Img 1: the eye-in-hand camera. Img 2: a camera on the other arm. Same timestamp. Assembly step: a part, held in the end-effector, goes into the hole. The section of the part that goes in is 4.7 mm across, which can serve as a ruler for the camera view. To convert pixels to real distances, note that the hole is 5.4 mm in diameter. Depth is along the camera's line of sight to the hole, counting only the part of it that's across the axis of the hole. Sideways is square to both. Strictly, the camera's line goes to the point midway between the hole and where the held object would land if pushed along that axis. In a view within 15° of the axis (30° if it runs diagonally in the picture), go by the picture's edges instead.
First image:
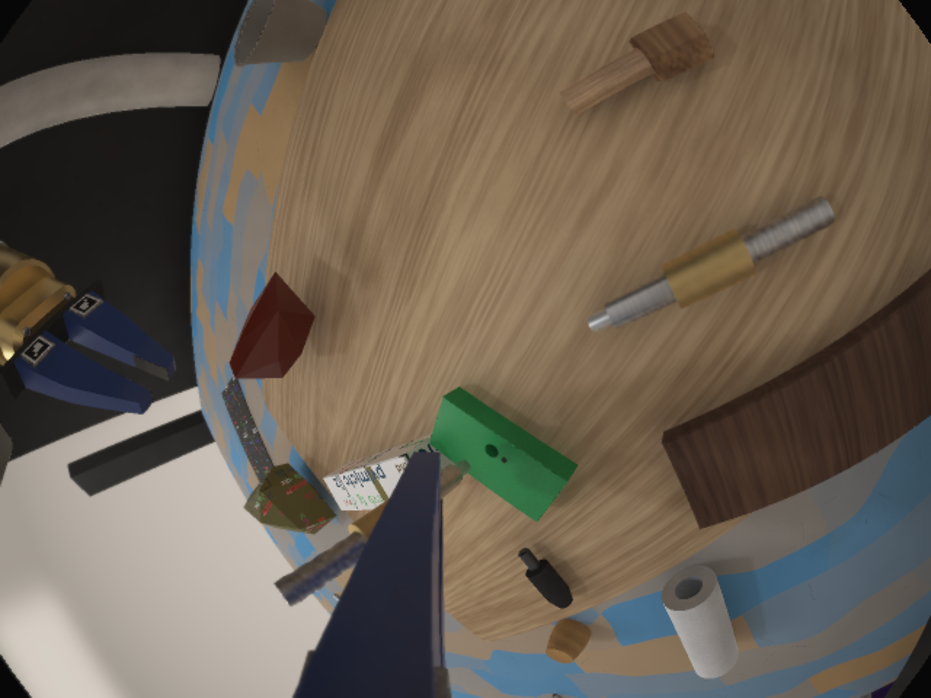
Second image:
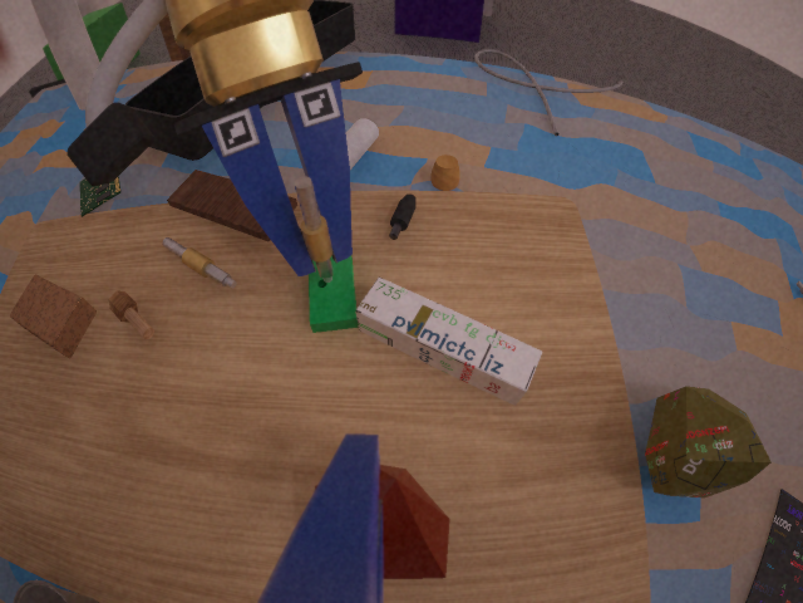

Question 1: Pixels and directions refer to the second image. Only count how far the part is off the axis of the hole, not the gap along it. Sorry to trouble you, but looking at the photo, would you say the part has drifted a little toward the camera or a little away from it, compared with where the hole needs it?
toward
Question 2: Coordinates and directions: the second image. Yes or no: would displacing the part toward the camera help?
No
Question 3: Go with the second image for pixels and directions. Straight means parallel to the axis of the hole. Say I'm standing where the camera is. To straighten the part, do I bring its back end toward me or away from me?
Away
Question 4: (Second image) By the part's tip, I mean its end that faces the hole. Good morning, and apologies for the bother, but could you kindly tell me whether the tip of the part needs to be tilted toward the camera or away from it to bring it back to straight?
Toward
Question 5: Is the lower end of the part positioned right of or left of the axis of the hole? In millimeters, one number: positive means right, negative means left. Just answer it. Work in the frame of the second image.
3.7
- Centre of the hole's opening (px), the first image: (491, 450)
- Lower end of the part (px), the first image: (465, 465)
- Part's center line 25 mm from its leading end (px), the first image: (414, 505)
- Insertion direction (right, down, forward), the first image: [0.58, -0.26, 0.77]
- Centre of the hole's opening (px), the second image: (322, 283)
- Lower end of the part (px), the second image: (328, 279)
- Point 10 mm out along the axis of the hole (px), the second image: (319, 273)
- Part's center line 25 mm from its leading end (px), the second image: (320, 251)
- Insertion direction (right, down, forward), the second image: [-0.01, 0.49, 0.87]
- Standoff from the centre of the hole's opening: 8.6 mm
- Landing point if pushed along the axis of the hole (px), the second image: (330, 288)
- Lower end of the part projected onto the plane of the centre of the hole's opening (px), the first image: (479, 453)
